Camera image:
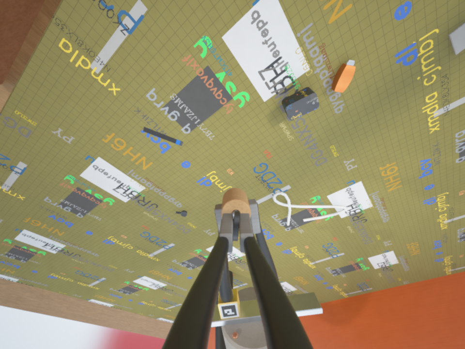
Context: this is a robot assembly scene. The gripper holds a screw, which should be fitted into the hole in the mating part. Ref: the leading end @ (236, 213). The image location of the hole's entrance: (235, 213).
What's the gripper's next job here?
It's lined up and straight, so guide it straight in.
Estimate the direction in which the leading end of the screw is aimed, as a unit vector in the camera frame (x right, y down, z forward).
[0.01, -0.20, 0.98]
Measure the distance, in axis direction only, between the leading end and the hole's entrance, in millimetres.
0.2
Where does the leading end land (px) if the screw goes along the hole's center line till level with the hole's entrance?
(235, 213)
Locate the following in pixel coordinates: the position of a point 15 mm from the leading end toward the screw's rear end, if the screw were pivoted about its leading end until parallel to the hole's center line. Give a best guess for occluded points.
(236, 224)
